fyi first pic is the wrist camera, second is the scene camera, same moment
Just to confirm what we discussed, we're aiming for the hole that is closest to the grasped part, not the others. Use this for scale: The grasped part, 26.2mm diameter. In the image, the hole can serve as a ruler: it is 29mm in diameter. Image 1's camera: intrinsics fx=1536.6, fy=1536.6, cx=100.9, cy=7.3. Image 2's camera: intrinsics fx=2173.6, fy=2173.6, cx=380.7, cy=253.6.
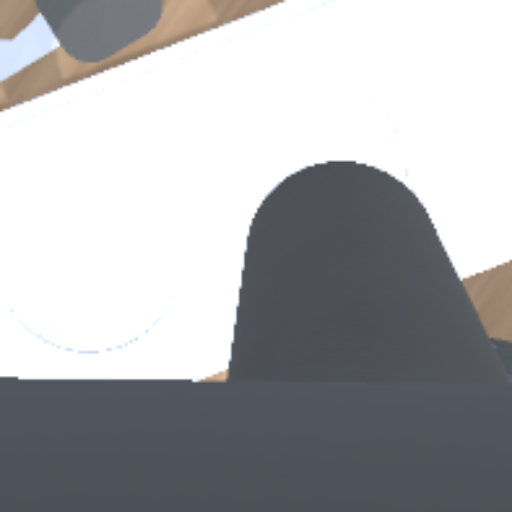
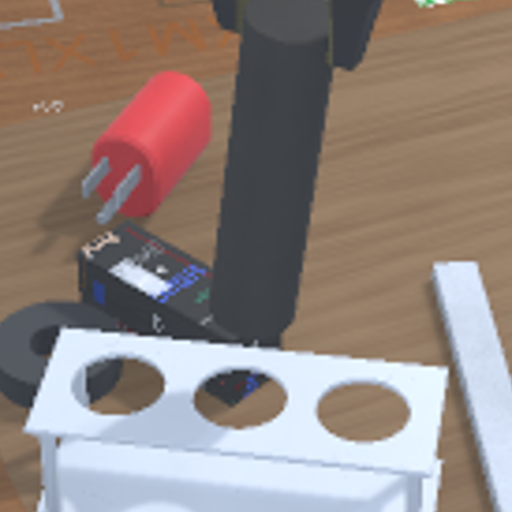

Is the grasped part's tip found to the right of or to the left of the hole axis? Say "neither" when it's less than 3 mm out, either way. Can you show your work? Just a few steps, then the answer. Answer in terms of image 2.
Tip at (252, 308), hole at (240, 396)
Gap along the axis ≈ 29.9 mm
Pushed straight in, it lands at (252, 383)
Its miss has a component of 12.4 px right
Scale that way ≈ 3.27 px/mm
Offset = 12.4 / 3.27 = 3.8 mm
So: right
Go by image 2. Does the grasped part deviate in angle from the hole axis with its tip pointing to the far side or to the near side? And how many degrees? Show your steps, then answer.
If it were straight, the grasped part would be seen about 50° from end-on
It's seen about 48° from end-on
Its back end leans 50 - 48 = 2° to the near side, so its tip points to the far side
So: 2 degrees to the far side
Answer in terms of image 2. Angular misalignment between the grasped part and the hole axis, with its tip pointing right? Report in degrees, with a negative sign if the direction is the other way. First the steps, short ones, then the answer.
Tip at (252, 308)
50 mm back along its center line: (270, 178)
If it were straight, that would be at (251, 173)
The difference has a component of 18.7 px right
At about 3.51 px/mm, that's 18.7 / 3.51 = 5.3 mm
Its back end leans asin(5.3 / 50) = 6° that way, so its tip points left
So: -6
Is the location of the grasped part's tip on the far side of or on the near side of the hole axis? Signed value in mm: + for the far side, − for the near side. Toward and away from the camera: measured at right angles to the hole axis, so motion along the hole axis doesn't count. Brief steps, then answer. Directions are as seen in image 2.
Tip at (252, 308), hole at (240, 396)
Gap along the axis ≈ 29.9 mm
Pushed straight in, it lands at (252, 383)
Its miss has a component of 13.0 px to the far side
Scale that way ≈ 2.17 px/mm
Offset = 13.0 / 2.17 = 6.0 mm
So: +6.0
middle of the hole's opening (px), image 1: (314, 174)
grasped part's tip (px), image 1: (341, 255)
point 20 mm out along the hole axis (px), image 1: (332, 193)
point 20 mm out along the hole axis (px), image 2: (239, 347)
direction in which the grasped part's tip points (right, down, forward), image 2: [-0.14, 0.76, 0.64]
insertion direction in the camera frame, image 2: [-0.03, 0.79, 0.62]
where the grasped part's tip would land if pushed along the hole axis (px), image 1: (313, 219)
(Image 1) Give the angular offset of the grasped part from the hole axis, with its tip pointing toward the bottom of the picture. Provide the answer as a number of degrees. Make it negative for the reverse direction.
-1
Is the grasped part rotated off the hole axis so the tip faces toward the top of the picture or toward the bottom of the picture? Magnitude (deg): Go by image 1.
1 degree up
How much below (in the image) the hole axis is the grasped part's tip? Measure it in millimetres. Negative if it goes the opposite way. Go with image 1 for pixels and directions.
+7.1
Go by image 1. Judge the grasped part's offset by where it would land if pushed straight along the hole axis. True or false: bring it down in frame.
False
